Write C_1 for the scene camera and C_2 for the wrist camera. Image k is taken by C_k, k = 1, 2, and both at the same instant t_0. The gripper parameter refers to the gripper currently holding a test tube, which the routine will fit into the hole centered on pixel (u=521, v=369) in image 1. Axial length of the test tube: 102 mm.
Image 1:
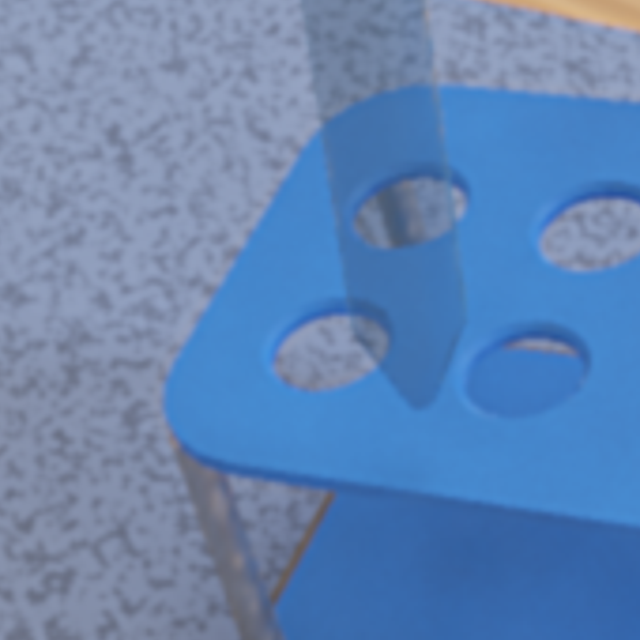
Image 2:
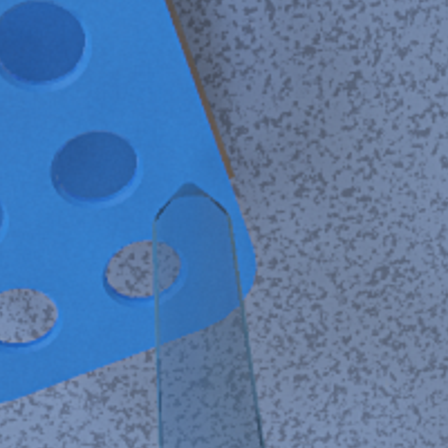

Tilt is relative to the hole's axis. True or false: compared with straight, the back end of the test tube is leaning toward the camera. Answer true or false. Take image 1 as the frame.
false
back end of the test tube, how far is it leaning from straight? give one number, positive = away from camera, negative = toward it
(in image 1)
+4.6°
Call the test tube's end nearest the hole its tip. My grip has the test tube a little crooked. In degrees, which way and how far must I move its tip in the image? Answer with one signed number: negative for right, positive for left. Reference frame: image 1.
-6.4°
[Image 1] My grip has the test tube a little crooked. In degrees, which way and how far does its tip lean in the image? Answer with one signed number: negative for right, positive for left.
6.4°
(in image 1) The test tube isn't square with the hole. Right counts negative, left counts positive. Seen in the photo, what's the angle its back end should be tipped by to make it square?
6.4°
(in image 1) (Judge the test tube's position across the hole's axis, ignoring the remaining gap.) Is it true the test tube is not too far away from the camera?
Yes
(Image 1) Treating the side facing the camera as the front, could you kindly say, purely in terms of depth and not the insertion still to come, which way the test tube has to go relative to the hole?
Toward the back
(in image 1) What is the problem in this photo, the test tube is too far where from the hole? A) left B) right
A
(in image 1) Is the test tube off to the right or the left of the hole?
It's off to the left.
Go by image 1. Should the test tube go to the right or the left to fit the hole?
It should go to the right.
